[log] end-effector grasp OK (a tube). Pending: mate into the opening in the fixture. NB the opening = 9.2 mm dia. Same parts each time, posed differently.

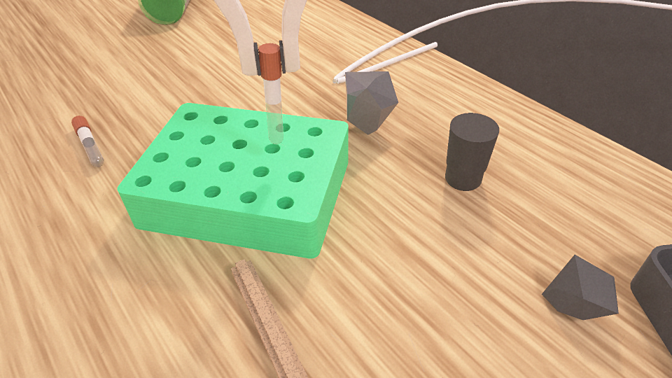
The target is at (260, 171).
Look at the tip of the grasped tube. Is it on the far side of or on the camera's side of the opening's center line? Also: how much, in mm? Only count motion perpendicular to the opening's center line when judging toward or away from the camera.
Far side, 3.1 mm
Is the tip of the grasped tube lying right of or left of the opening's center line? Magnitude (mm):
Right, 11.0 mm
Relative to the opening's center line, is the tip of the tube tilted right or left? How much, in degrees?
Left, 2.6 degrees
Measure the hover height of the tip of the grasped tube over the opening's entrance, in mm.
16.5 mm

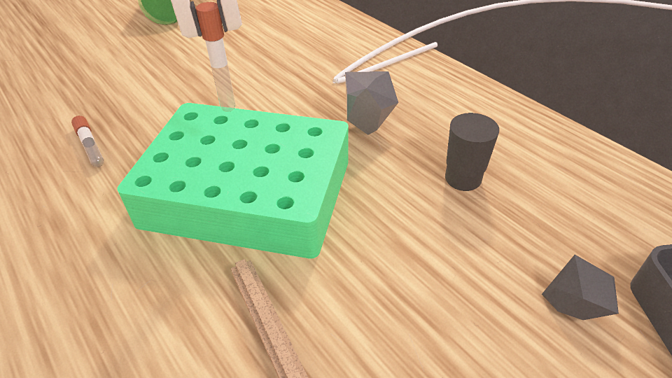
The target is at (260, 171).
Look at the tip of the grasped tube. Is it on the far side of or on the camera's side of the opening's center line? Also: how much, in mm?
Far side, 13.7 mm
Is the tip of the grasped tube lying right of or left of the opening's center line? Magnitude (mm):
Left, 10.9 mm
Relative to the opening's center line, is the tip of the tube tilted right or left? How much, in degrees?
0.0 degrees
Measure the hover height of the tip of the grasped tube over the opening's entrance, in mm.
34.5 mm

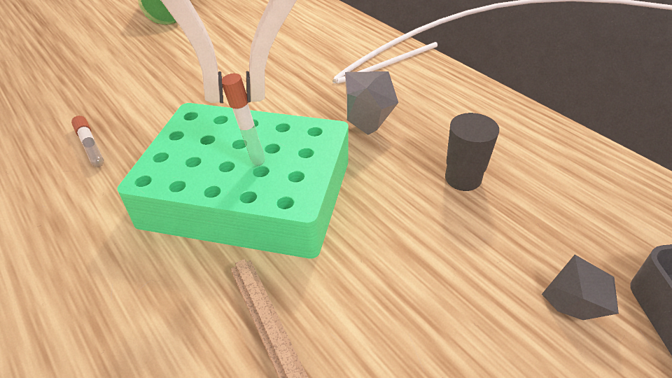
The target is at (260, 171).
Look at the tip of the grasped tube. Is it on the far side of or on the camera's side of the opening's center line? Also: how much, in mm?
Far side, 5.0 mm
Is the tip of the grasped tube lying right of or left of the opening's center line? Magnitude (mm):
0.0 mm
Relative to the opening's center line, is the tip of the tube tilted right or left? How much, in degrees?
Right, 6.8 degrees
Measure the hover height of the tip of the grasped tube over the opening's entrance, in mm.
1.4 mm

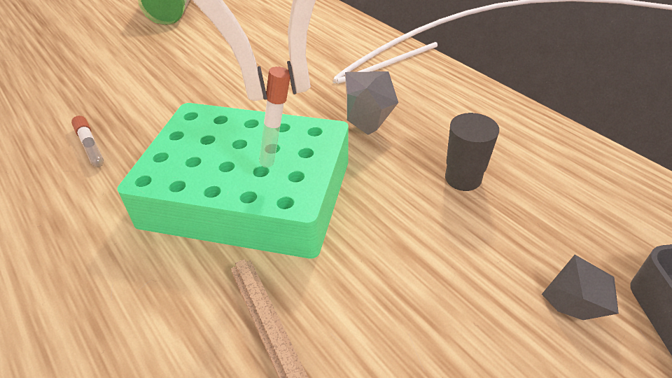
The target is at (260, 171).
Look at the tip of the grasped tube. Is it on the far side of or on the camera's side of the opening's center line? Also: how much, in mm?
Camera's side, 9.1 mm
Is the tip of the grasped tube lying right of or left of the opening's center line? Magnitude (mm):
Right, 3.2 mm
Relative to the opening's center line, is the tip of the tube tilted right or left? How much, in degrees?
Left, 13.4 degrees
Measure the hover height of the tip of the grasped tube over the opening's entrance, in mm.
11.4 mm

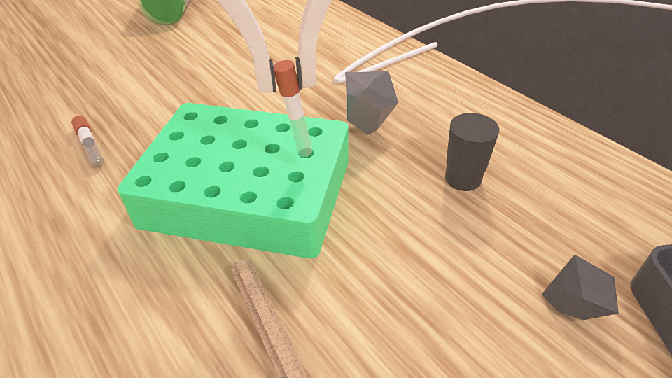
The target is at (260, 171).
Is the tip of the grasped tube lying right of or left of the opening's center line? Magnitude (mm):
Right, 26.2 mm
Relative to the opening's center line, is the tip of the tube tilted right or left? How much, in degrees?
Right, 7.4 degrees
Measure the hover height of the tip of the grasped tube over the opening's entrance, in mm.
10.4 mm

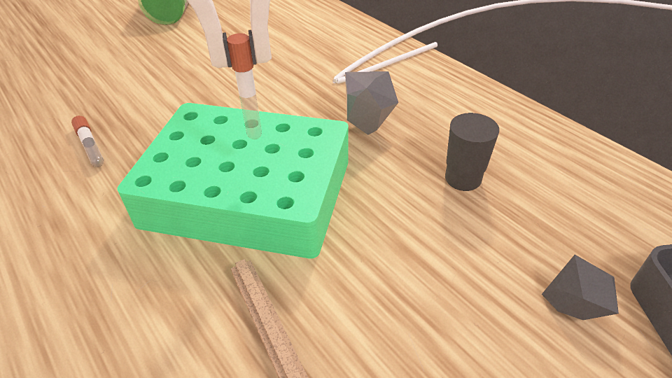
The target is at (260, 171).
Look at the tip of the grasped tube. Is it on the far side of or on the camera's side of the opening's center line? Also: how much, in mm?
0.0 mm
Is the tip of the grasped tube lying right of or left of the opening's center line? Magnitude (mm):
0.0 mm
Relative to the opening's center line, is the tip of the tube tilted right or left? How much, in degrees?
0.0 degrees
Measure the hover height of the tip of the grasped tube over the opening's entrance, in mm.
24.1 mm
